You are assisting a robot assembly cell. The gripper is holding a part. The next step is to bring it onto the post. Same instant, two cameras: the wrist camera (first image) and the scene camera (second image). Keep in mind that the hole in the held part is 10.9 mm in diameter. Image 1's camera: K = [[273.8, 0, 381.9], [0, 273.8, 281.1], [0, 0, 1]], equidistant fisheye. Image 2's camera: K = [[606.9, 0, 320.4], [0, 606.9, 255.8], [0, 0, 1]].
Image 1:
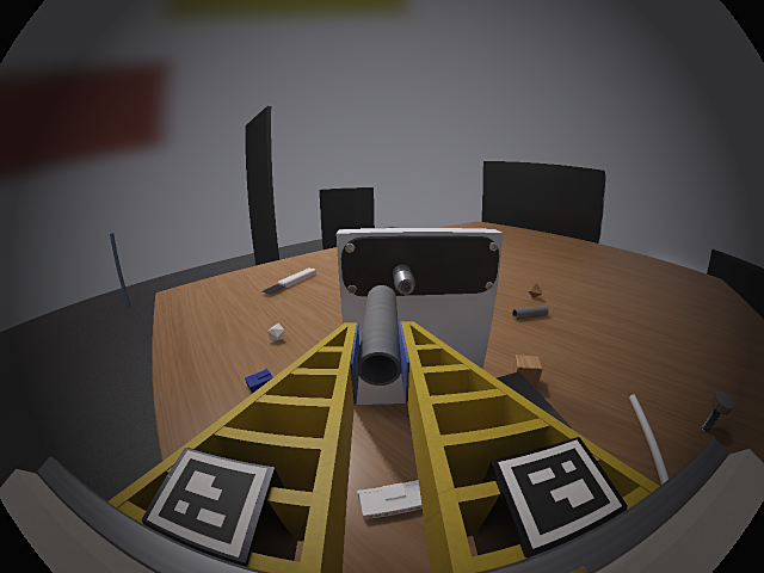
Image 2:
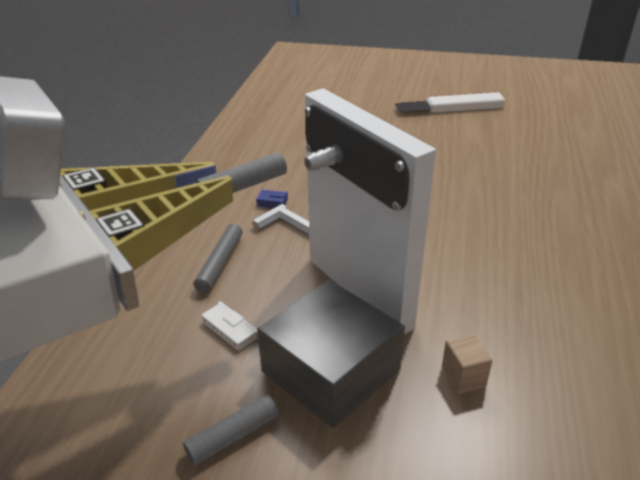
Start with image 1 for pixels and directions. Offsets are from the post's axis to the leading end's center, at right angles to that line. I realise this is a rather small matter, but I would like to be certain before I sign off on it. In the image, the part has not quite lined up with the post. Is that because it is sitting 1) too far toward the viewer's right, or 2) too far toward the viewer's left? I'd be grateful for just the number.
2
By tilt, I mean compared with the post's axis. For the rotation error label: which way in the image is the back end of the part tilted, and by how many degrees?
Left, 2.3°
